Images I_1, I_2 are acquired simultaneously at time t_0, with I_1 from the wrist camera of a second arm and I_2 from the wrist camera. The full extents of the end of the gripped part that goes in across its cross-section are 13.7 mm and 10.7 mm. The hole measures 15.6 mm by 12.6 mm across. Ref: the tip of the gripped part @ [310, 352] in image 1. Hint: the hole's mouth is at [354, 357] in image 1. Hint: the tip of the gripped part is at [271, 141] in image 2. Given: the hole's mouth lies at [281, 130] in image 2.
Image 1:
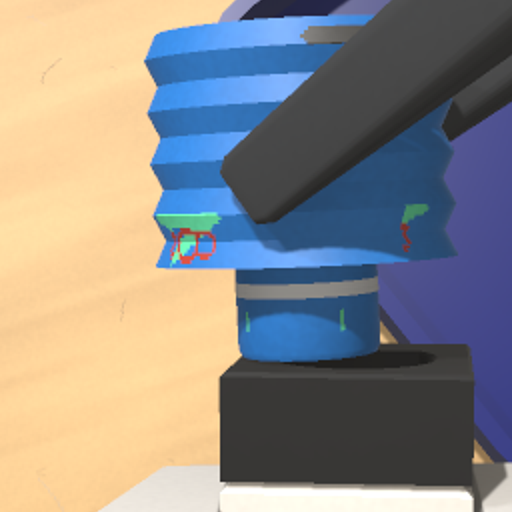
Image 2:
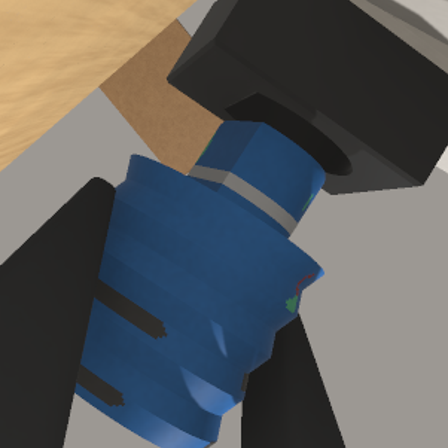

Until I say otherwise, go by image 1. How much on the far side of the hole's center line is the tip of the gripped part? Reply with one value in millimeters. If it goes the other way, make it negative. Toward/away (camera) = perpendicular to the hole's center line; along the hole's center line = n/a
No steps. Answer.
-0.3
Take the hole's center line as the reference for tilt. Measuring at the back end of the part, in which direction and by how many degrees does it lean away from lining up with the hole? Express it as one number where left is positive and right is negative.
+2.8°
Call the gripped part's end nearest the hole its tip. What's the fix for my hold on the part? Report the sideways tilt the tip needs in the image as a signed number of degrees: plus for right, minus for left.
-2.8°
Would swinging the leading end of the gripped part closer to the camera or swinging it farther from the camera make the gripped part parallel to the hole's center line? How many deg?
Farther, 0.7°
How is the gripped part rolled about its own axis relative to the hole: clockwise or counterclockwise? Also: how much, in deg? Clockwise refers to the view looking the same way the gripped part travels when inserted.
Clockwise, 8.8°
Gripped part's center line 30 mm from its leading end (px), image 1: [295, 37]
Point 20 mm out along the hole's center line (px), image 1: [355, 149]
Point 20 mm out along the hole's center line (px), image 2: [173, 303]
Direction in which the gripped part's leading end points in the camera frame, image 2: [0.54, -0.84, 0.02]
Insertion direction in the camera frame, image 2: [0.53, -0.85, 0.06]
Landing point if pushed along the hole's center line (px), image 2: [273, 138]
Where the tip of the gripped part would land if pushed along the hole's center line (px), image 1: [310, 357]
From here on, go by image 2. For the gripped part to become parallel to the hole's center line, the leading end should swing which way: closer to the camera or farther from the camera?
Farther
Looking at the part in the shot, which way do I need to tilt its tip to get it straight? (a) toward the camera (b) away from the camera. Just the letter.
b
